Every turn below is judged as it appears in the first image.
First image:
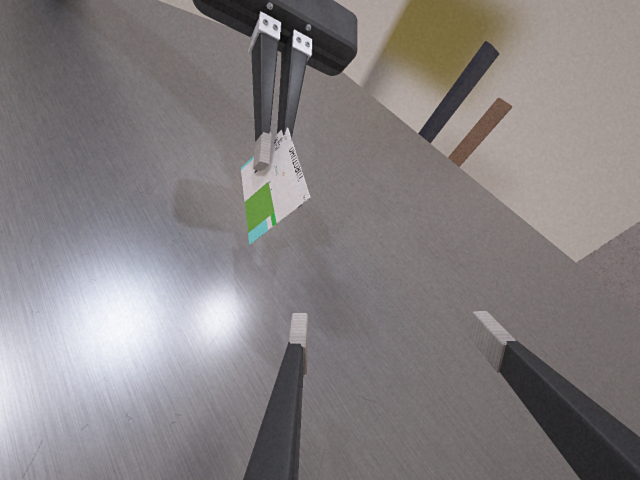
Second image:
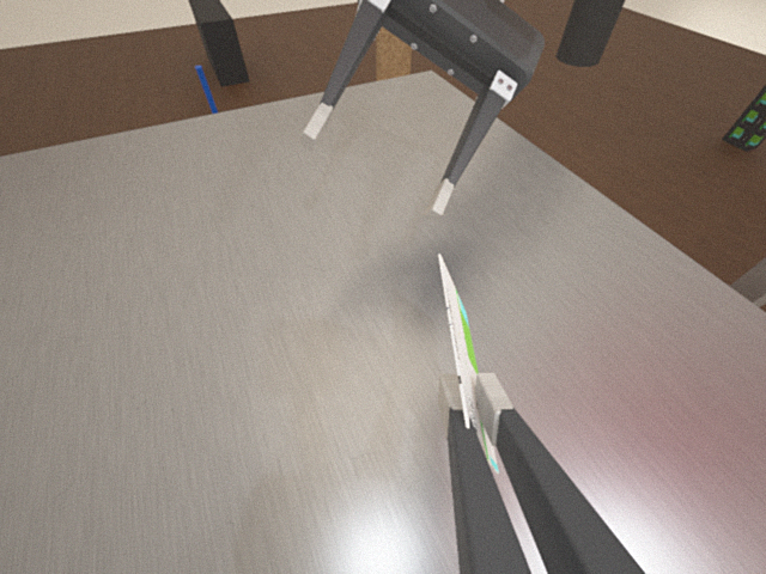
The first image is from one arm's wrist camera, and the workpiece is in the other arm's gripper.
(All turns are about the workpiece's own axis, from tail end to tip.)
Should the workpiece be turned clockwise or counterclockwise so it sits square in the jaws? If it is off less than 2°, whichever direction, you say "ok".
Counterclockwise
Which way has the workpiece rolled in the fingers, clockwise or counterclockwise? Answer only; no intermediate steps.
Clockwise
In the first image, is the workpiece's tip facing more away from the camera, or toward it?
Toward
